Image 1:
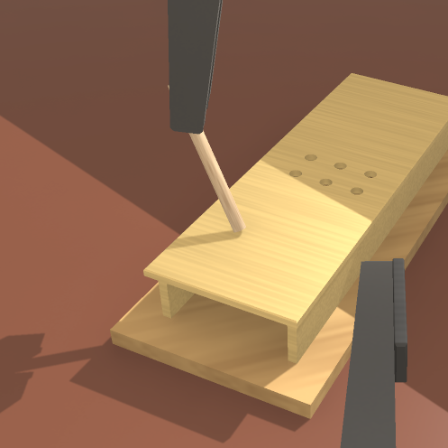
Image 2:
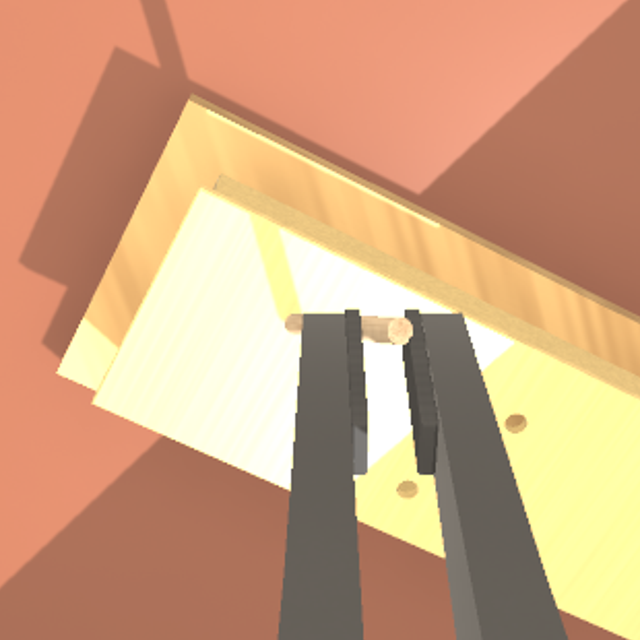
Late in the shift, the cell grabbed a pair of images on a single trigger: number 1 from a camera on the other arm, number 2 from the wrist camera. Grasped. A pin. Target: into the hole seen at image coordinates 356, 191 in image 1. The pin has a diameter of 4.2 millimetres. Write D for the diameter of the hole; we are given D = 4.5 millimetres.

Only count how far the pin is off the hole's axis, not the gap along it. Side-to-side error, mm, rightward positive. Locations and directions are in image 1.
-38.4 mm
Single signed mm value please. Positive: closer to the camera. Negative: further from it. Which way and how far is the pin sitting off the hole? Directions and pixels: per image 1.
22.8
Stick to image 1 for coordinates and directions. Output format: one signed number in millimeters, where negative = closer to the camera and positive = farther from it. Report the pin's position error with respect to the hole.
-22.8
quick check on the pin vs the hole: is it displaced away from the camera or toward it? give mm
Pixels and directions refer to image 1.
toward the camera, 22.8 mm
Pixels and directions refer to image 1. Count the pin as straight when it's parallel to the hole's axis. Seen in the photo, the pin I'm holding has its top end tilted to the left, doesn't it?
Yes
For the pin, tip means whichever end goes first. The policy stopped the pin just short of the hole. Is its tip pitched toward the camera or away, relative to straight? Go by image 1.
Its tip is pitched toward the camera.
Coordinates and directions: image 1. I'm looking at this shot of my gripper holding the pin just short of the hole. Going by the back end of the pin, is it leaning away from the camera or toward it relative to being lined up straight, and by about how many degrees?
Away from the camera, 22°
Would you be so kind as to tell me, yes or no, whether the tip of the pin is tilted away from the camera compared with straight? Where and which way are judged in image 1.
No
